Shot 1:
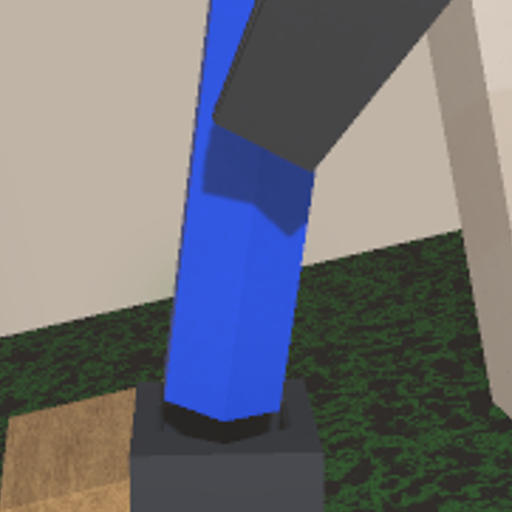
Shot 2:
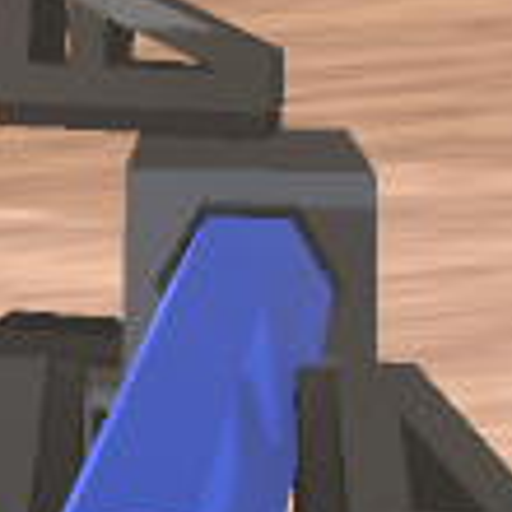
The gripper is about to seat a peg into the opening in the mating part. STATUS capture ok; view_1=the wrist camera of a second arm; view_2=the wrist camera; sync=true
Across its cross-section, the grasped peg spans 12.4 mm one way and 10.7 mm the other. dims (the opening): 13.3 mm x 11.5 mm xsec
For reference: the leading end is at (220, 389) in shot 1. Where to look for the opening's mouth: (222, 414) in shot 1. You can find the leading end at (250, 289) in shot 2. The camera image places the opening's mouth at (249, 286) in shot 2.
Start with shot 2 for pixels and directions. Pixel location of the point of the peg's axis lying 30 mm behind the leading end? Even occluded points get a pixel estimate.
(197, 443)

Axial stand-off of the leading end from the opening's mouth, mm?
2.5 mm

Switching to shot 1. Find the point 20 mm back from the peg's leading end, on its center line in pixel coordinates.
(247, 190)

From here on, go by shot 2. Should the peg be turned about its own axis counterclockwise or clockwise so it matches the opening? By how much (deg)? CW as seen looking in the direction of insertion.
clockwise, 1 deg

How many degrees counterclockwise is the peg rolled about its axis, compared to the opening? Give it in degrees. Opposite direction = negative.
+1

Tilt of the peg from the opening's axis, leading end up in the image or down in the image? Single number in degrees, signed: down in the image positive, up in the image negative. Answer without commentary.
-8

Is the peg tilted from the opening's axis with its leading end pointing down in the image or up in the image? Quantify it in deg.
up, 8 deg

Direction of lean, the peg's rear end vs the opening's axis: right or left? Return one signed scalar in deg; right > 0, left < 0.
-7

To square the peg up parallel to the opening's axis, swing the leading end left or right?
left

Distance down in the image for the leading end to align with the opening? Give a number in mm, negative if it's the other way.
+0.2

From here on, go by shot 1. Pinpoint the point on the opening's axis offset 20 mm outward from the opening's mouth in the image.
(219, 209)

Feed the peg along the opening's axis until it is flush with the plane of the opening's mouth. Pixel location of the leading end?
(221, 414)

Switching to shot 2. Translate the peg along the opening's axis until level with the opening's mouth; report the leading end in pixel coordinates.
(249, 283)

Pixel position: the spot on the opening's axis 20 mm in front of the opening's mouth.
(254, 338)
